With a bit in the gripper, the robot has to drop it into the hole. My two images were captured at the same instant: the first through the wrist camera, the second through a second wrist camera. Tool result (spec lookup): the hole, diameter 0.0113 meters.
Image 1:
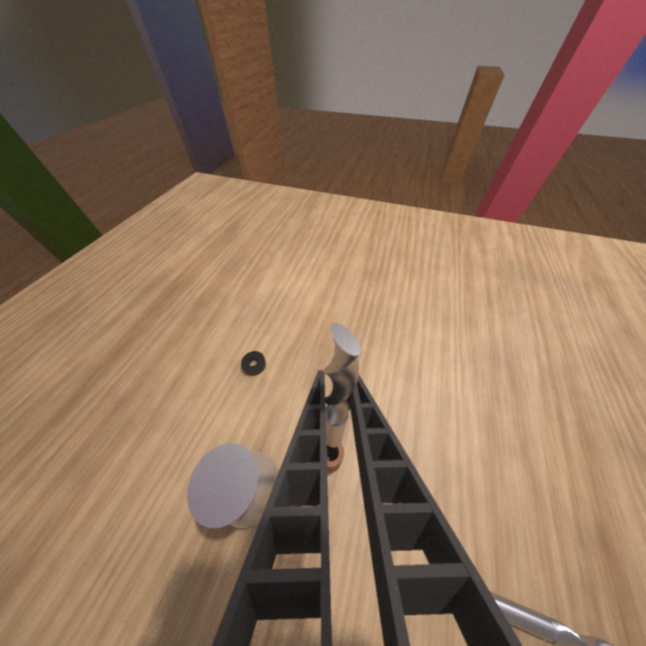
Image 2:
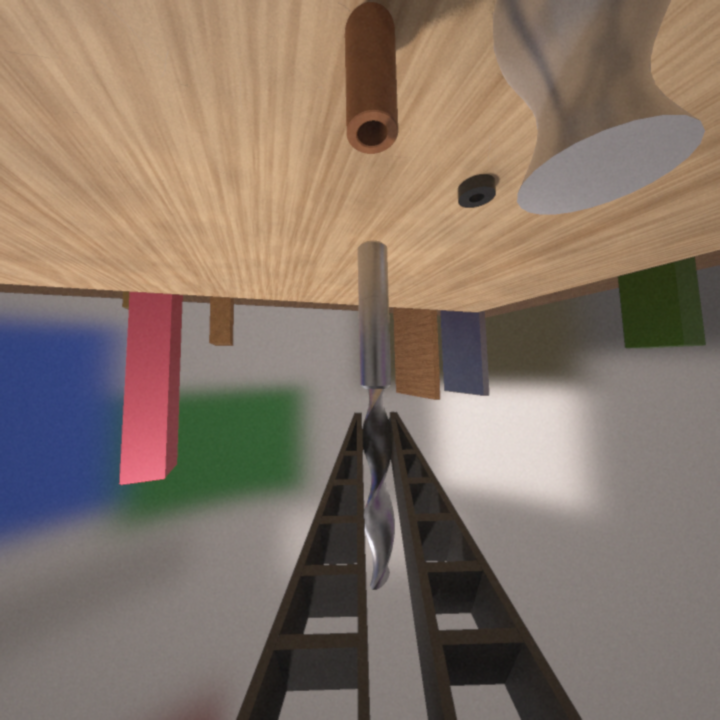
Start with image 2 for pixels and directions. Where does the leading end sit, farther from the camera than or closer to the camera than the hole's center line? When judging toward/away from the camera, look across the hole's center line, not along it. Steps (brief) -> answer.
Leading end at (372, 245), hole at (372, 134)
Gap along the axis ≈ 41.1 mm
Pushed straight in, it lands at (369, 139)
Its miss has a component of 4.3 px farther from the camera
Scale that way ≈ 2.24 px/mm
Offset = 4.3 / 2.24 = 1.9 mm
So: Farther
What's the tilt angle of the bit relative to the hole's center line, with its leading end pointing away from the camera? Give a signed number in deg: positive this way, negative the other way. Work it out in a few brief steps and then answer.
If it were straight, the bit would be seen about 66° from end-on
It's seen about 66° from end-on
Its rear end leans 66 - 66 = 0°
So: 0
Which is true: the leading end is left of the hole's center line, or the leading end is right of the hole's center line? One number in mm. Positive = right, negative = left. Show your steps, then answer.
Leading end at (372, 245), hole at (372, 134)
Gap along the axis ≈ 41.1 mm
Pushed straight in, it lands at (369, 139)
Its miss has a component of 2.8 px left
Scale that way ≈ 2.71 px/mm
Offset = 2.8 / 2.71 = 1.0 mm
So: -1.0
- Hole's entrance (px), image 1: (331, 452)
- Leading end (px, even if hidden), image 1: (333, 437)
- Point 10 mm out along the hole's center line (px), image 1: (331, 449)
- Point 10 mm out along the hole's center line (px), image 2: (373, 160)
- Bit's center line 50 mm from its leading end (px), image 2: (375, 385)
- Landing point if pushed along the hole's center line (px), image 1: (332, 448)
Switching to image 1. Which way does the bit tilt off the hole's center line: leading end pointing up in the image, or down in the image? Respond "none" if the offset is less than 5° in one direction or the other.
none
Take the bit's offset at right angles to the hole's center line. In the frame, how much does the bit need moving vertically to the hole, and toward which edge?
2.0 mm, toward the bottom edge
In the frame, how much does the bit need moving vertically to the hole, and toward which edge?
2.0 mm, toward the bottom edge
